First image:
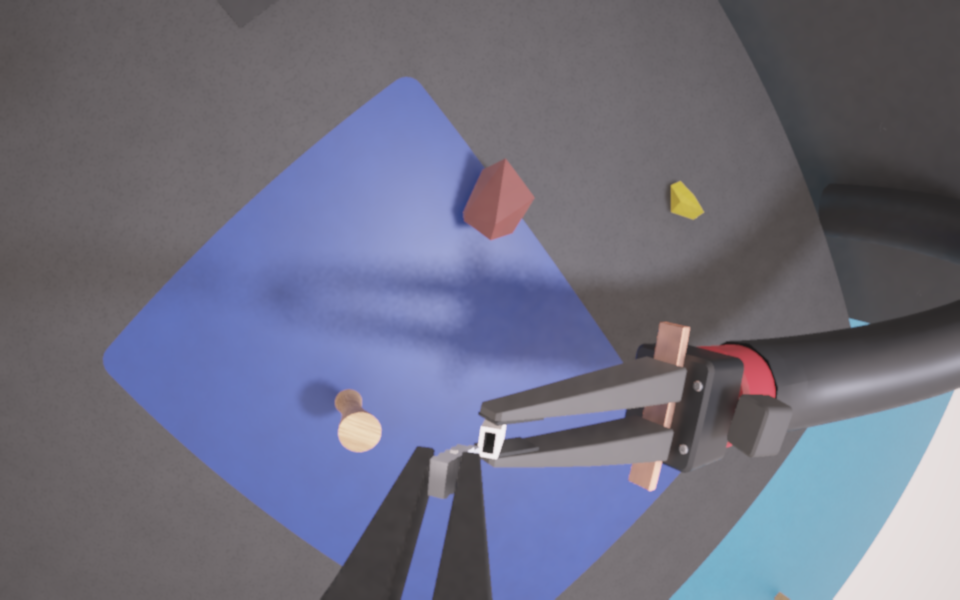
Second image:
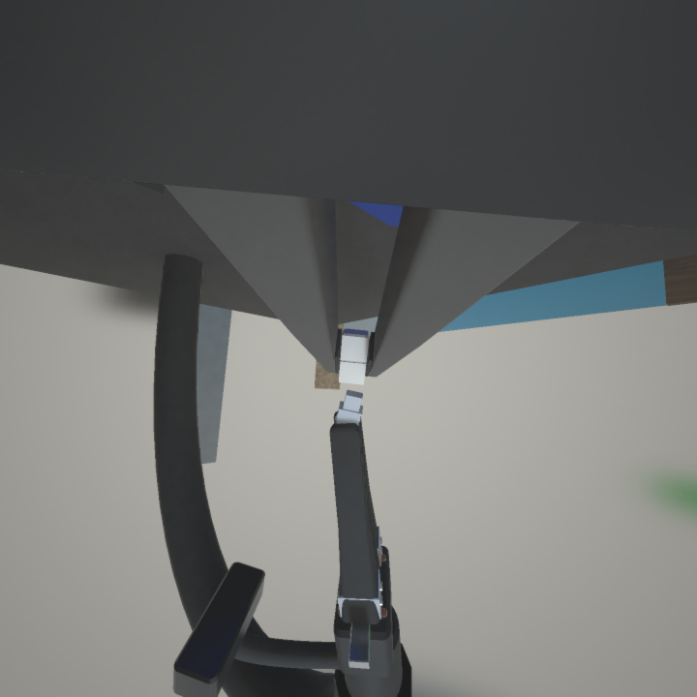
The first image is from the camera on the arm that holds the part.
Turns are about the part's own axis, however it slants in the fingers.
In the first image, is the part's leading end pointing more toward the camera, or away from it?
Away
